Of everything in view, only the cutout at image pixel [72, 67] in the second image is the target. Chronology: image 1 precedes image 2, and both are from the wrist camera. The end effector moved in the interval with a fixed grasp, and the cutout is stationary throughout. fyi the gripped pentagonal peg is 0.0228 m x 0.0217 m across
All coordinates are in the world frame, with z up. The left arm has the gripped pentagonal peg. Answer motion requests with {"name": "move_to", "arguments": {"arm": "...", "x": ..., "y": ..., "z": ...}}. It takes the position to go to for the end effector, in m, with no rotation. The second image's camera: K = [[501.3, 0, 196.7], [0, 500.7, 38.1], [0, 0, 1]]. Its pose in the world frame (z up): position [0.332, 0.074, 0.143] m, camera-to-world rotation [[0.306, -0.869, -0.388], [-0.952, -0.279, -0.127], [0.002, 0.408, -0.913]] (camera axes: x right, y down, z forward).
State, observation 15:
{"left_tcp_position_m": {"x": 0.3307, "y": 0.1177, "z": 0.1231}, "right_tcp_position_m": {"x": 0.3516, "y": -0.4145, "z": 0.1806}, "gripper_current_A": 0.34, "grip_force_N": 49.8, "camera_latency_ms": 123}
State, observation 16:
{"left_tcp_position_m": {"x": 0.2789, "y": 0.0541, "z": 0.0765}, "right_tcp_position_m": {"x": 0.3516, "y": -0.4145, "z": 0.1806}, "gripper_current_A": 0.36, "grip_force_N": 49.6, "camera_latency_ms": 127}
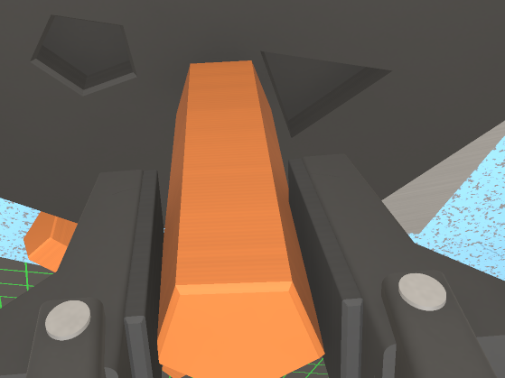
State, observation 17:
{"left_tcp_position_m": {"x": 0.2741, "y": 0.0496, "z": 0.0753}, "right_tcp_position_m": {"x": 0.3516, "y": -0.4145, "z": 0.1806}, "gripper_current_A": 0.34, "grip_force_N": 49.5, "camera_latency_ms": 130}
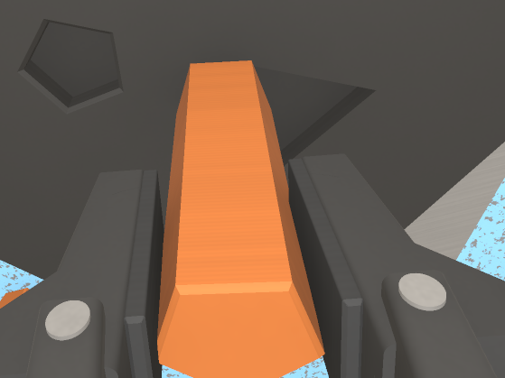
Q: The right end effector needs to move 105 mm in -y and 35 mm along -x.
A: {"name": "move_to", "arguments": {"arm": "right", "x": 0.3166, "y": -0.5195, "z": 0.1806}}
